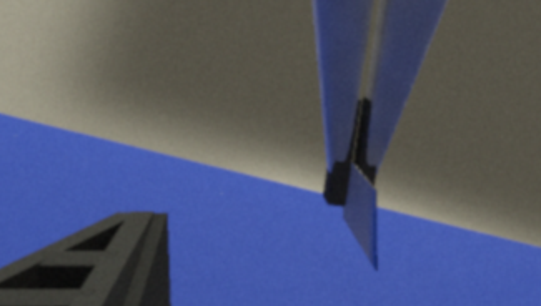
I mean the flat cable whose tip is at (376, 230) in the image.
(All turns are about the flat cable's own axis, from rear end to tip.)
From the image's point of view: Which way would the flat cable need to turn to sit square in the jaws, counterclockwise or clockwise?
clockwise
